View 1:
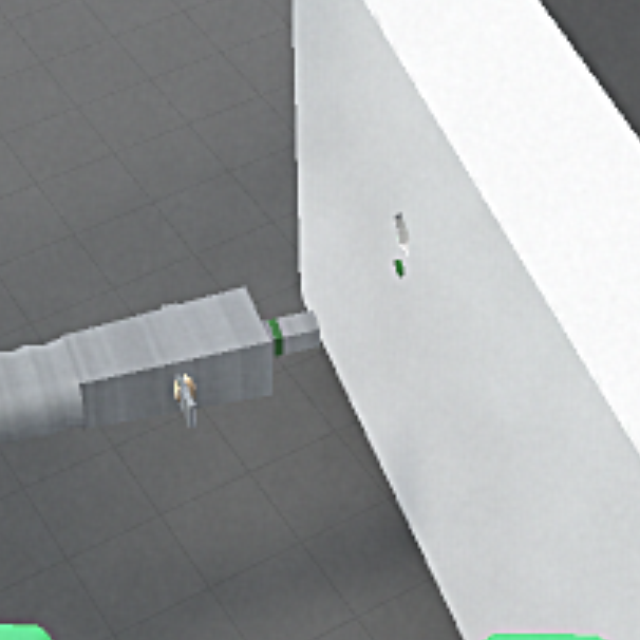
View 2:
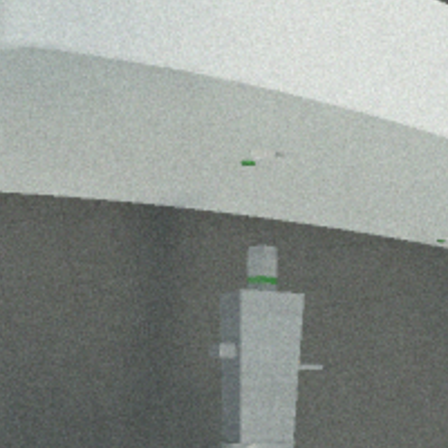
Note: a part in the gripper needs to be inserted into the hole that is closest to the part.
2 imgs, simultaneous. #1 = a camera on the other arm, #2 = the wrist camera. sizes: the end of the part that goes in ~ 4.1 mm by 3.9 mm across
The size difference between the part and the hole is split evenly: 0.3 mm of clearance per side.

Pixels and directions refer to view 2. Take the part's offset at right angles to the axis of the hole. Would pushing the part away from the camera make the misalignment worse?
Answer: Yes

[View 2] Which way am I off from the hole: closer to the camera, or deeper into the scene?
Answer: Deeper into the scene.
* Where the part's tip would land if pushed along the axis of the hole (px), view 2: [266, 168]
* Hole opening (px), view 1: [402, 233]
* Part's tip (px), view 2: [262, 247]
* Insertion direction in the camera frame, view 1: [0.95, -0.25, 0.21]
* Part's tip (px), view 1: [315, 327]
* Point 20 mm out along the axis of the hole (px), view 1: [229, 277]
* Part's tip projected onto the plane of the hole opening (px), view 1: [413, 302]

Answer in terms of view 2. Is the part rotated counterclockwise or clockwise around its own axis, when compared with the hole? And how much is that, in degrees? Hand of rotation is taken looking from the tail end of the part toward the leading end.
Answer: Counterclockwise, 5°
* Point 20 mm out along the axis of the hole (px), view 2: [259, 303]

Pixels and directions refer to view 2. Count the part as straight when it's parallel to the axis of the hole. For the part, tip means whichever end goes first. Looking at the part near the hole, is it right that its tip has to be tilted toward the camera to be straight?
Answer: Yes
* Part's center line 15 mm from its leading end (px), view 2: [259, 352]
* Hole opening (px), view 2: [266, 154]
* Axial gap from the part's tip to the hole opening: 12 mm
